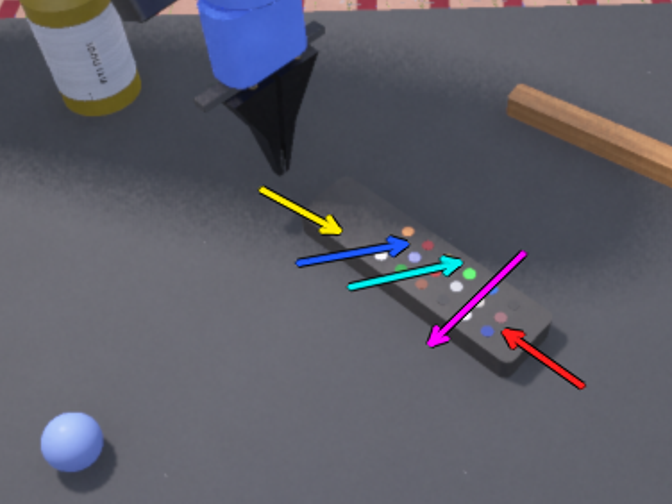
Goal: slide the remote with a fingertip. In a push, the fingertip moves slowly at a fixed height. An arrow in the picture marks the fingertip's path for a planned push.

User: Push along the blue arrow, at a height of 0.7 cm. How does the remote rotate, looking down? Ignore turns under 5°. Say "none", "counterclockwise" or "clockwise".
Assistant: clockwise
